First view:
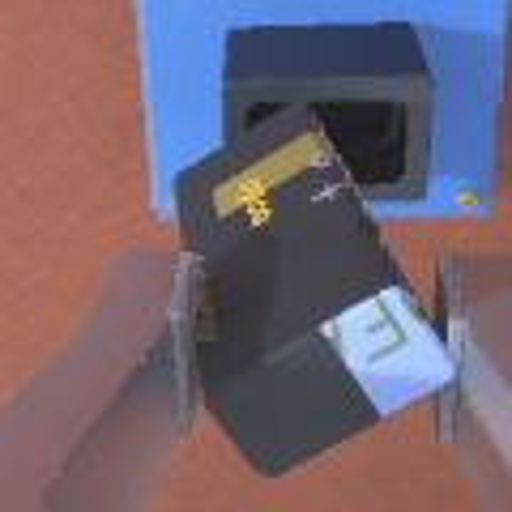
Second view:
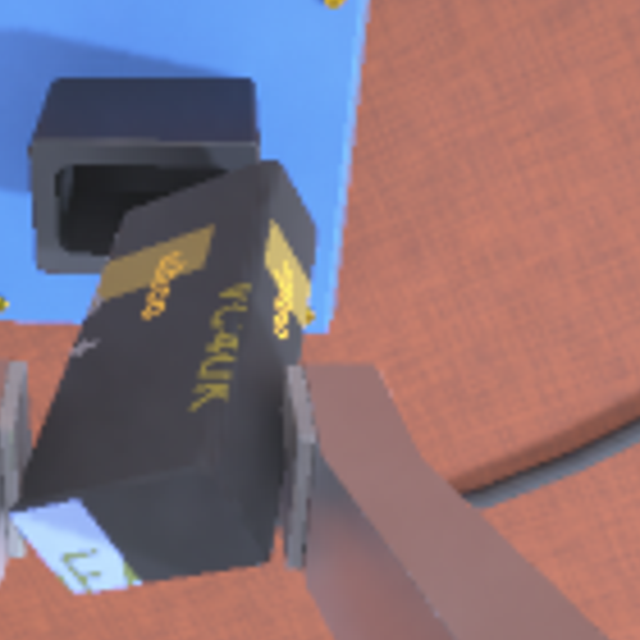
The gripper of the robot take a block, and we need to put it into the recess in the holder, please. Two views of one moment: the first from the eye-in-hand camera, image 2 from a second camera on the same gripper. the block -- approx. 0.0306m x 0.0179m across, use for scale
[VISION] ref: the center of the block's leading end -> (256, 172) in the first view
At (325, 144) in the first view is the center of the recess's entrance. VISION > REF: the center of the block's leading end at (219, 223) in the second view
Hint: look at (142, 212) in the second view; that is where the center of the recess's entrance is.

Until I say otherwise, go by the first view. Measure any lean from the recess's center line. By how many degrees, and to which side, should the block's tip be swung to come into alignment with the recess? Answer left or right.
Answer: 8 degrees, right
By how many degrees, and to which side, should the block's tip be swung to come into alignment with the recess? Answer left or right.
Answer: 8 degrees, right
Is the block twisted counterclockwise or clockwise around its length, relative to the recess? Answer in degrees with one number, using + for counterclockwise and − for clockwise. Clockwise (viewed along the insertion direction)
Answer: 29
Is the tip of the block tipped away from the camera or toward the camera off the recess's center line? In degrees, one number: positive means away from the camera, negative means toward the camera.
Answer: 4
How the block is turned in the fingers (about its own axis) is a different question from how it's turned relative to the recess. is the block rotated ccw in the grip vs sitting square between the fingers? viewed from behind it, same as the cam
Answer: yes
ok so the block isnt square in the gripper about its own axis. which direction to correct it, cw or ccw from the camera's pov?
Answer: cw
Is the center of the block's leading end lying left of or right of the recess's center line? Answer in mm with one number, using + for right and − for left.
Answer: -14
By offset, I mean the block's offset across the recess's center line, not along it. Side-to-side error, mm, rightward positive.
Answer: -14 mm
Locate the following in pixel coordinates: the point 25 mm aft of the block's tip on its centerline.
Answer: (276, 230)
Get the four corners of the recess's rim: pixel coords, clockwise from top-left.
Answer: (245, 103), (409, 98), (404, 184), (247, 186)
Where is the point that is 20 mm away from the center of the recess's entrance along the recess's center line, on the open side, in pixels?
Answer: (332, 194)
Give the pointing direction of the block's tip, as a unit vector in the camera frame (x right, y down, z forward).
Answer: [-0.06, -0.40, 0.91]
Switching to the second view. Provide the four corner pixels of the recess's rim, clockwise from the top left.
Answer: (54, 164), (232, 166), (228, 258), (58, 253)
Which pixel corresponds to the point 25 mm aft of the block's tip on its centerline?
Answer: (195, 311)
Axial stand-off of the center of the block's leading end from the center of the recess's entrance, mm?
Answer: 7 mm
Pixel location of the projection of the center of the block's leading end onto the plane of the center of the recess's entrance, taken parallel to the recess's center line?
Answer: (219, 203)
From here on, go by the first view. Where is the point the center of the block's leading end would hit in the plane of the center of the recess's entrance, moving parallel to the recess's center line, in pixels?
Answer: (256, 154)
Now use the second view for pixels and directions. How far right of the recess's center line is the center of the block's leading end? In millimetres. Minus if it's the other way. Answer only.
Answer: 14
